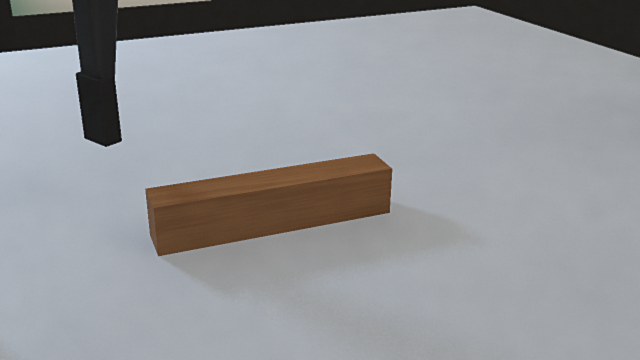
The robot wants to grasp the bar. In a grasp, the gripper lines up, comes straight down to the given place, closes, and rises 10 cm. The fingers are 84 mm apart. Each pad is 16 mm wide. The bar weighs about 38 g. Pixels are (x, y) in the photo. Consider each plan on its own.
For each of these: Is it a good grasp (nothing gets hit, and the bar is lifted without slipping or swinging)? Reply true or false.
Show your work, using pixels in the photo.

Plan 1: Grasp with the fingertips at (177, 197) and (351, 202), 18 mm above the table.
Way in: a finger hits the bar at (153, 190).
Answer: false

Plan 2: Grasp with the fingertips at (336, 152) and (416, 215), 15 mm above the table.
Way in: clear.
The fingers overlap it by 11 mm from their tips.
Width at the pads: 21 mm
Once gripped, the pads press on it head-on.
Weight: about 38 g
Center of mass: (273, 201), 55 mm horizontally from the middle of where it's gripped
The pads can hold that.
Answer: true

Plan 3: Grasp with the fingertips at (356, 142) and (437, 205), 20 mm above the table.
Way in: clear.
The fingers overlap it by 5 mm from their tips.
Width at the pads: 20 mm
Once gripped, the pads press on it head-on.
Weight: about 38 g
Center of mass: (273, 201), 59 mm horizontally from the middle of where it's gripped
The pads can hold that.
Answer: true

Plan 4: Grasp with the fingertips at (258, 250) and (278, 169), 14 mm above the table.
Way in: clear.
The fingers overlap it by 11 mm from their tips.
Width at the pads: 28 mm
Once gripped, the pads press on it head-on.
Weight: about 38 g
Center of mass: (273, 201), 1 mm horizontally from the middle of where it's gripped
The pads can hold that.
Answer: true

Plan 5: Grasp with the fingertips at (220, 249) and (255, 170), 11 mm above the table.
Way in: clear.
The fingers overlap it by 14 mm from their tips.
Width at the pads: 30 mm
Once gripped, the pads press on it head-on.
Weight: about 38 g
Center of mass: (273, 201), 19 mm horizontally from the middle of where it's gripped
The pads can hold that.
Answer: true

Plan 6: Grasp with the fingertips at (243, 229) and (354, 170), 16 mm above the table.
Way in: a finger hits the bar at (360, 155).
Answer: false
